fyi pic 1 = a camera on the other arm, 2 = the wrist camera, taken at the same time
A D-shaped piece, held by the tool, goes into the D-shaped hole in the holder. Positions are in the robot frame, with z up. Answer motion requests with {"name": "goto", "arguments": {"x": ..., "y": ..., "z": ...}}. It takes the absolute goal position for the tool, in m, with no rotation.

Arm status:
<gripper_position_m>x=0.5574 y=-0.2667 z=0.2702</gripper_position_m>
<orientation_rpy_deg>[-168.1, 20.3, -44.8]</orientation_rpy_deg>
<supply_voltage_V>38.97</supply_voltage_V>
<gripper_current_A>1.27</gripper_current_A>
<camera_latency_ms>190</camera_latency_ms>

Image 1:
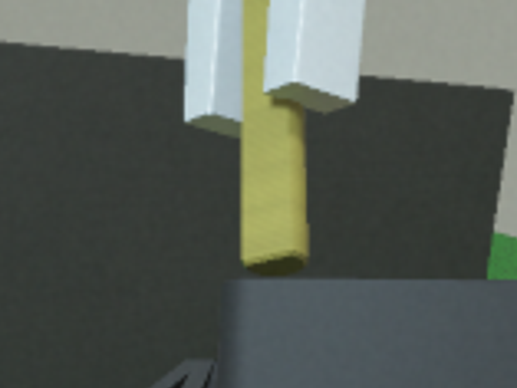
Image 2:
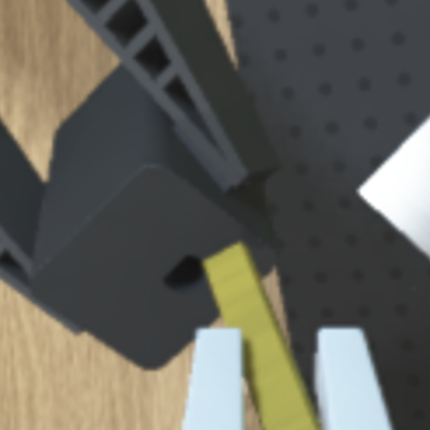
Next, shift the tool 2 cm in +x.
{"name": "goto", "arguments": {"x": 0.5774, "y": -0.2667, "z": 0.2702}}
